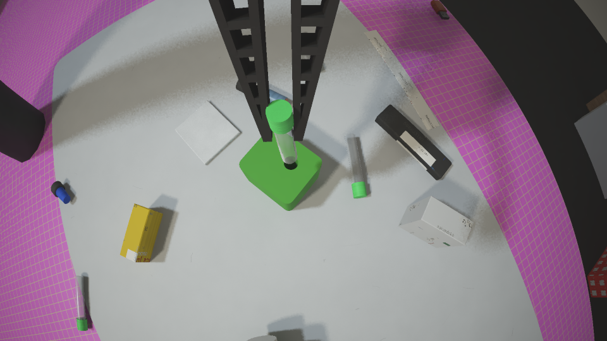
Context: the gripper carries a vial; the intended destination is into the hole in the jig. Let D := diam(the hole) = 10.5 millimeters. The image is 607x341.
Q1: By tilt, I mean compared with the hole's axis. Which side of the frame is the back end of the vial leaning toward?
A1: Left

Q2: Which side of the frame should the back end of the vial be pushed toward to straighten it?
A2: Right

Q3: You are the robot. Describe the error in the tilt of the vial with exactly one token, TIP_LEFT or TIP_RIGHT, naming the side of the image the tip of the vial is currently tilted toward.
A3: TIP_RIGHT

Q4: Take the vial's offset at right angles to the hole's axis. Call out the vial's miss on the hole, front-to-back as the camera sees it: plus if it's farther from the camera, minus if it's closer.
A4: -7 mm

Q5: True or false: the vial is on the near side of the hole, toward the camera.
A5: True

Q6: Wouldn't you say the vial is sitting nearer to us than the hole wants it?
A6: Yes

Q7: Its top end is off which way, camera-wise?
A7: Away from the camera.
